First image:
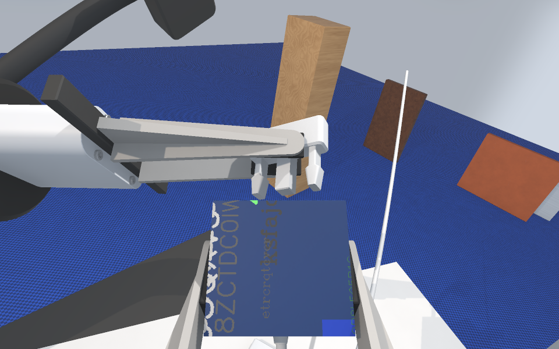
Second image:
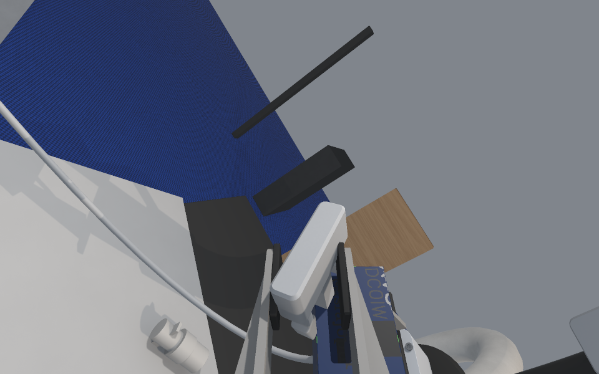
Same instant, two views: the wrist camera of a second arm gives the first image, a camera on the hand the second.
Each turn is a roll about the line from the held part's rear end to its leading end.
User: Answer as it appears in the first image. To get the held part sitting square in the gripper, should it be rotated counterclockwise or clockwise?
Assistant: Clockwise
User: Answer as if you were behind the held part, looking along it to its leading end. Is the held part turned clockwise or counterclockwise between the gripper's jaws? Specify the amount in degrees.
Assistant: 27° clockwise
